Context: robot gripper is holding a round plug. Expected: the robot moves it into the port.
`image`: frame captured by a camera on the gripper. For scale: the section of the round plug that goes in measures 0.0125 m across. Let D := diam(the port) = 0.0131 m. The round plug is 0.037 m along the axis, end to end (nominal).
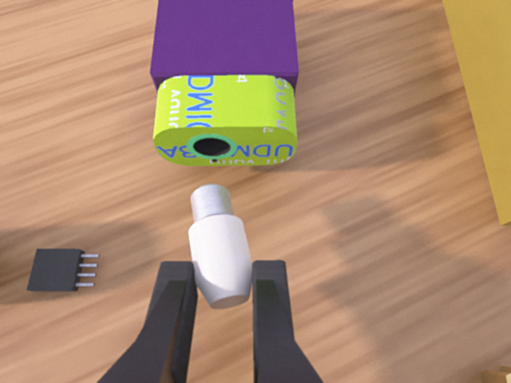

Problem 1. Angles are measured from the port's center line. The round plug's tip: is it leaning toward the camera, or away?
away
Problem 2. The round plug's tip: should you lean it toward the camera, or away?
toward
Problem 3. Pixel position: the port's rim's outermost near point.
(212, 137)
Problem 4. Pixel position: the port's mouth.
(211, 147)
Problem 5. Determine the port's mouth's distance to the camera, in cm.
12.4 cm
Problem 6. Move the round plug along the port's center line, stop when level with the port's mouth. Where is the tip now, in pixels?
(210, 146)
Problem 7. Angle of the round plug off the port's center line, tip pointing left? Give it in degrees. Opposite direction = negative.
10
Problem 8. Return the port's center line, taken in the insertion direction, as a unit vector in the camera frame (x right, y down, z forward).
[-0.02, -0.92, 0.38]
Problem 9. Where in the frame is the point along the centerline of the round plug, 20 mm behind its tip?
(219, 246)
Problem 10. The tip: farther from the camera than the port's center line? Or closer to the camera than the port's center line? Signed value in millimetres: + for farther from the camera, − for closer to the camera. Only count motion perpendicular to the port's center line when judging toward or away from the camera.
-0.8
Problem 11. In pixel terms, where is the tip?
(209, 191)
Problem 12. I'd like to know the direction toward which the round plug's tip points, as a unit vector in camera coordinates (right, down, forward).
[-0.22, -0.81, 0.54]
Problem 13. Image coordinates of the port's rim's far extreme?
(211, 156)
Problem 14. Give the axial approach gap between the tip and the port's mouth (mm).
17.0
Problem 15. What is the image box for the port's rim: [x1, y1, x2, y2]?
[192, 137, 230, 156]
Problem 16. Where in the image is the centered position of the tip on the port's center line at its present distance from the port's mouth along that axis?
(210, 192)
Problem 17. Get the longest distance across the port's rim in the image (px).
38
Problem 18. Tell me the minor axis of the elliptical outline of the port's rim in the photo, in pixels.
19
